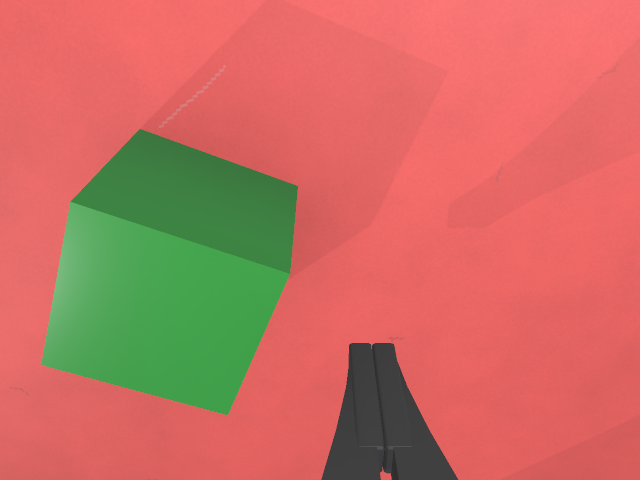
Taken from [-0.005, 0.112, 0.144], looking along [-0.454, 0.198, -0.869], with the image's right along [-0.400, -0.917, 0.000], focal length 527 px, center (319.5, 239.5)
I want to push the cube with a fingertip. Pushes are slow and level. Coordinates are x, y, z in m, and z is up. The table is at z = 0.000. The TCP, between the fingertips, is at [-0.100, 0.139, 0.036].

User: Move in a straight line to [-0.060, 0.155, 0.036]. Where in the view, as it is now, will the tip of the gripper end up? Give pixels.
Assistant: [249, 260]

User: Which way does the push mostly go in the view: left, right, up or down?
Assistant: left

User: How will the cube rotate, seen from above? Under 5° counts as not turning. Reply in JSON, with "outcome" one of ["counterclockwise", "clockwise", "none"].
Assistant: {"outcome": "counterclockwise"}

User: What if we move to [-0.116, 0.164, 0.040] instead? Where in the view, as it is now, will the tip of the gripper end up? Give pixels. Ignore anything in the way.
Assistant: [309, 432]

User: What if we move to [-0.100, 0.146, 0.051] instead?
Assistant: [349, 405]

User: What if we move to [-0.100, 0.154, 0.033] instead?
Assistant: [317, 364]

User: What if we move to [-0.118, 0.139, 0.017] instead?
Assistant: [386, 353]

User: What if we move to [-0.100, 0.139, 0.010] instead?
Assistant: [364, 298]
